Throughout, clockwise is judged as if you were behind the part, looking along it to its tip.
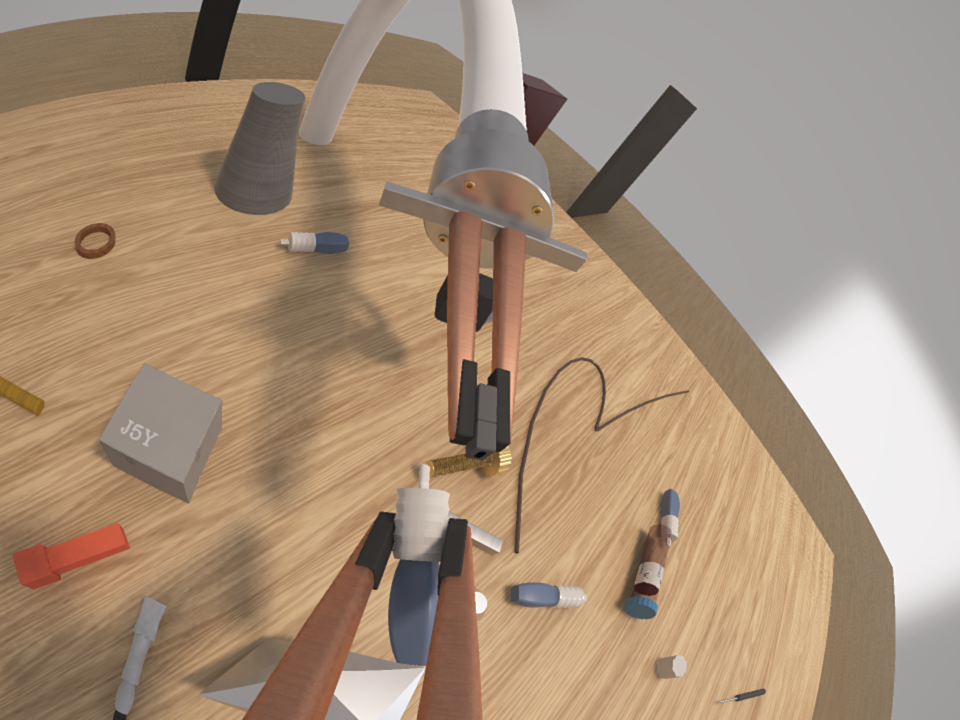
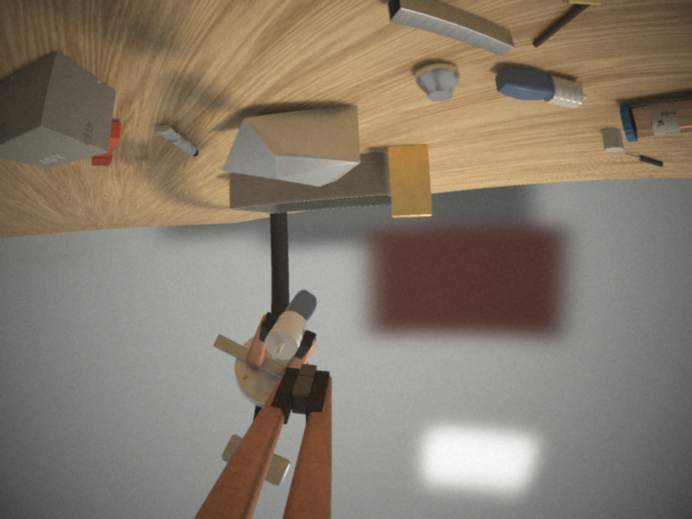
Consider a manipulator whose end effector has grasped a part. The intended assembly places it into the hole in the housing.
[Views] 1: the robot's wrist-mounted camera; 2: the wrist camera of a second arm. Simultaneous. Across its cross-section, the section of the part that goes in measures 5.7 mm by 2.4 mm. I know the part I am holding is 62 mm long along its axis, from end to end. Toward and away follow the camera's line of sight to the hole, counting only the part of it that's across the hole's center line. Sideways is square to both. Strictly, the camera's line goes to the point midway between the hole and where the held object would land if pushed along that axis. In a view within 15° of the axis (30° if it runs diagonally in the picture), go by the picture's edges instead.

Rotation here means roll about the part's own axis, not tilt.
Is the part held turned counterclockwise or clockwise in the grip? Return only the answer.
Counterclockwise
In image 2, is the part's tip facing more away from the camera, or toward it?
Toward
